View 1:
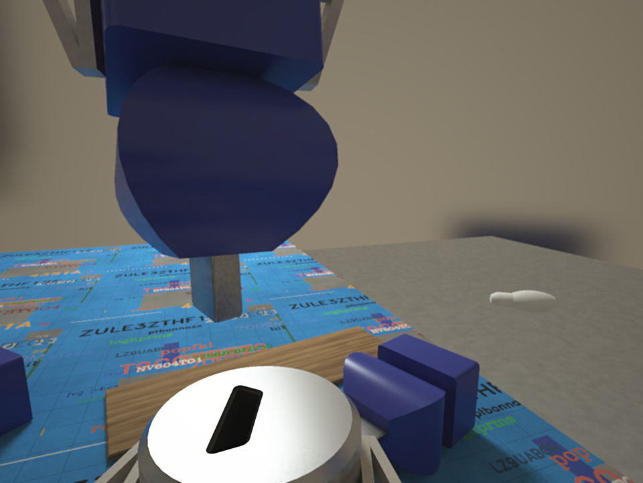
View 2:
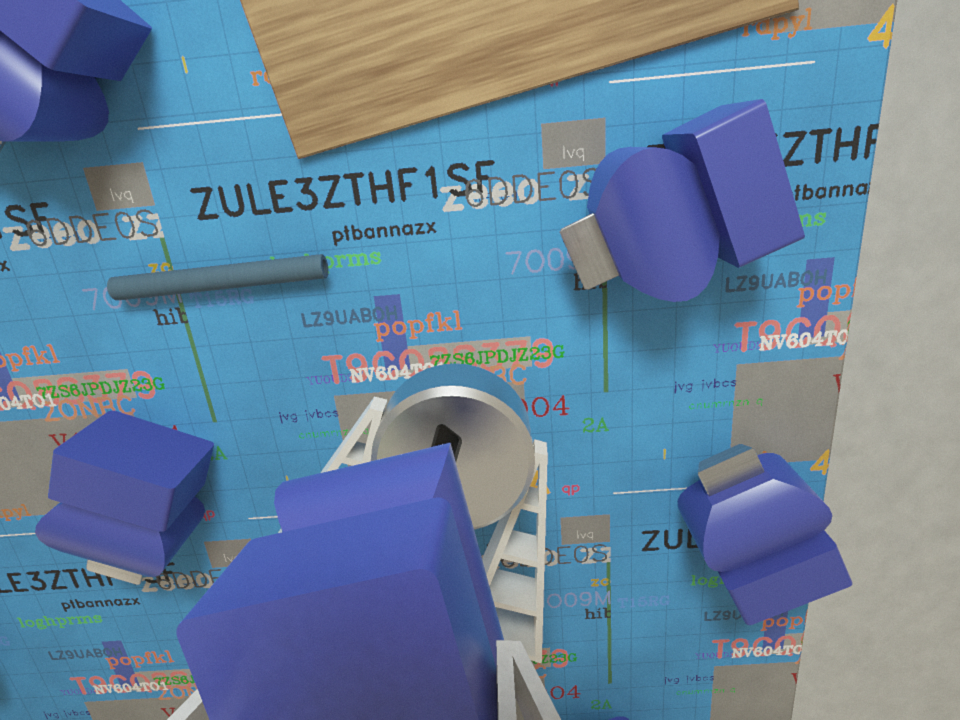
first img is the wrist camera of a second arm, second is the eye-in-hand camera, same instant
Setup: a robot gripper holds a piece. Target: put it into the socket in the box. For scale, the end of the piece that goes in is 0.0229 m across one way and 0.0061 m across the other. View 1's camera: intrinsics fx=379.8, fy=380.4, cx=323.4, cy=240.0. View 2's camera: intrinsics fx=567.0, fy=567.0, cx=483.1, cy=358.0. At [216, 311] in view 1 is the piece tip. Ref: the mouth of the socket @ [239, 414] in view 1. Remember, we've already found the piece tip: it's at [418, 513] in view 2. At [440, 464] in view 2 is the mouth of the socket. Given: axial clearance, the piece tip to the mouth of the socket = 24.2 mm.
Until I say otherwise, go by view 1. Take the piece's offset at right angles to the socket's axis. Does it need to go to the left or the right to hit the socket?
right
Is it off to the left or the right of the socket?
left
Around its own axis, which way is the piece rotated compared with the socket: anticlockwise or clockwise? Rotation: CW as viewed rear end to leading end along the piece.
Anticlockwise
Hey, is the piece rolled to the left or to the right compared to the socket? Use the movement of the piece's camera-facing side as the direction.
Right
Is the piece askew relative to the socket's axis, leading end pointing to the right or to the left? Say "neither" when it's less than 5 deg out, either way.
neither
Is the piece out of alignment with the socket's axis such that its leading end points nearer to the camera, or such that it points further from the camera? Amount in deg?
8 deg nearer
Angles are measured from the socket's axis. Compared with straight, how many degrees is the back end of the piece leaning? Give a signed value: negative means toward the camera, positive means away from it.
+8°
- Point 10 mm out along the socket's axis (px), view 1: [237, 372]
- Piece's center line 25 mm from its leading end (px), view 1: [209, 191]
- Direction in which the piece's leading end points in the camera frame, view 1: [0.06, 1.00, 0.03]
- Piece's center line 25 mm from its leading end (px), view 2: [401, 569]
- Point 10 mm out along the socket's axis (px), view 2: [438, 483]
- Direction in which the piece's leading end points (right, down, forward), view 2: [0.02, -0.19, 0.98]
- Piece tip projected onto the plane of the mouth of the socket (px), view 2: [427, 463]
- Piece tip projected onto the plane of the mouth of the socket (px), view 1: [221, 416]
